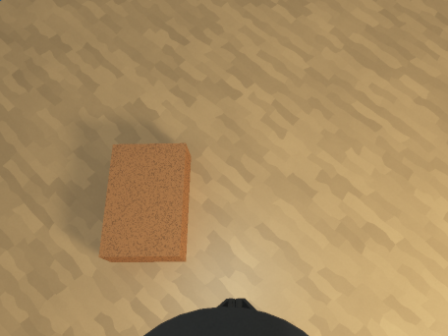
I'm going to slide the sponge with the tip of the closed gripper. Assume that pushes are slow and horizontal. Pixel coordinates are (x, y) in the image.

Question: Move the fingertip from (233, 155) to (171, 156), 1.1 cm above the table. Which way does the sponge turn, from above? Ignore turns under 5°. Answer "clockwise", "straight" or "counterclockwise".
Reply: counterclockwise
